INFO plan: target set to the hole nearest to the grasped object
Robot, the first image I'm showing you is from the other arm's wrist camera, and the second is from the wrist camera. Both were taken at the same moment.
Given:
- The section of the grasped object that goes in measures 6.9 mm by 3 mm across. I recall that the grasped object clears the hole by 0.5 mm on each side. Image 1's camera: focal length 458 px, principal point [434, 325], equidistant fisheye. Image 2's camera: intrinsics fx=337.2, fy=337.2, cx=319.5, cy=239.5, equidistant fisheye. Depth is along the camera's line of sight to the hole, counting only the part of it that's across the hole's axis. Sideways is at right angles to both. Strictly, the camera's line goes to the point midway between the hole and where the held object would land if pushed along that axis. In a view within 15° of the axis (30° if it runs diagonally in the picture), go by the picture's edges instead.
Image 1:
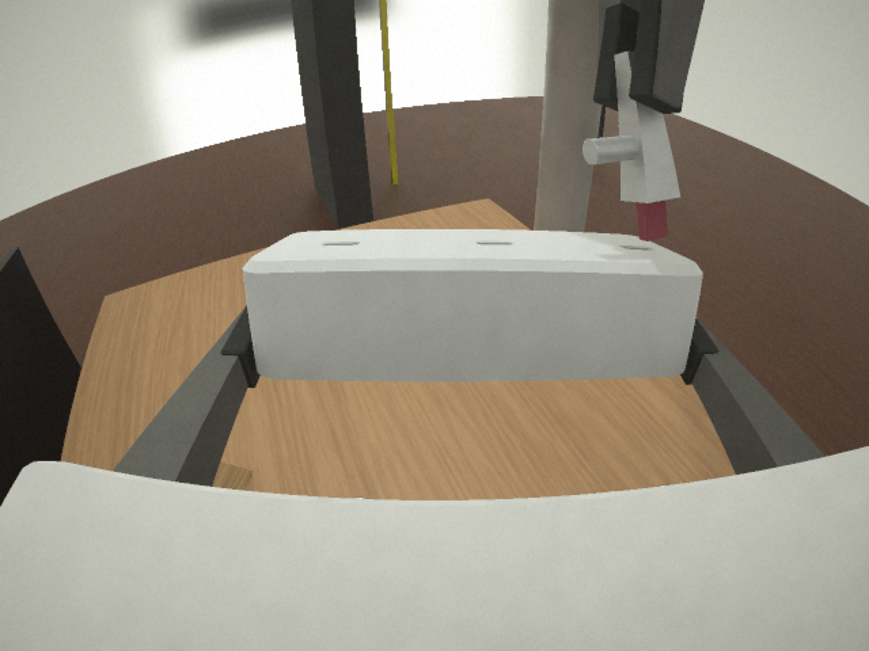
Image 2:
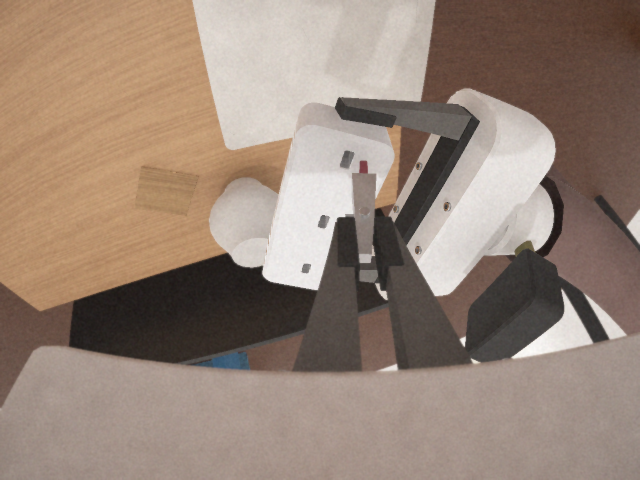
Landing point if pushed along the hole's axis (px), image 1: [652, 253]
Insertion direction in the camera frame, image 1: [0.00, 0.94, 0.35]
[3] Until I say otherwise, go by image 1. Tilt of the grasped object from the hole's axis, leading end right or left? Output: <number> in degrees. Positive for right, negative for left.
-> +9.7
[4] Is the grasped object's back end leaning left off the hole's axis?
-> Yes
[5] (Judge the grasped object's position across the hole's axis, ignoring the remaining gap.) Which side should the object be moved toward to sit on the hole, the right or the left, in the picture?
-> left
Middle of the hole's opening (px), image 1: [637, 247]
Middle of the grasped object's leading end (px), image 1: [653, 237]
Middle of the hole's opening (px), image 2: [347, 160]
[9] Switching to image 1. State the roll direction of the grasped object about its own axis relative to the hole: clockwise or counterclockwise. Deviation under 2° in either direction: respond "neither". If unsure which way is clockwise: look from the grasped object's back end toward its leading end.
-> Counterclockwise
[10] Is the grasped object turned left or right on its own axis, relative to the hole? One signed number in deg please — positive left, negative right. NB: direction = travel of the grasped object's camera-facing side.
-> -17.7
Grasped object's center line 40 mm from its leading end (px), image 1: [629, 54]
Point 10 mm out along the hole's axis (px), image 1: [641, 205]
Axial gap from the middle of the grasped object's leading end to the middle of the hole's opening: 3 mm
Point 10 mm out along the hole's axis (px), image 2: [348, 174]
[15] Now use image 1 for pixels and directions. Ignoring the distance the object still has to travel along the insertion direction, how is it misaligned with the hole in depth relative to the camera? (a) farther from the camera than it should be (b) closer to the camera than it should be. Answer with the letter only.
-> b
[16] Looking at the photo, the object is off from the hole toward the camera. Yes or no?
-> Yes
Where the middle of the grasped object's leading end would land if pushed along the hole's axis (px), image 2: [362, 162]
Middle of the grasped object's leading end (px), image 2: [363, 167]
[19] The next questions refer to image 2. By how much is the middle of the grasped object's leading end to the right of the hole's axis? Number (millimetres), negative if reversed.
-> +6
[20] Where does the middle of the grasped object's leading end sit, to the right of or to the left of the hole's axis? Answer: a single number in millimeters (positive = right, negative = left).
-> +6
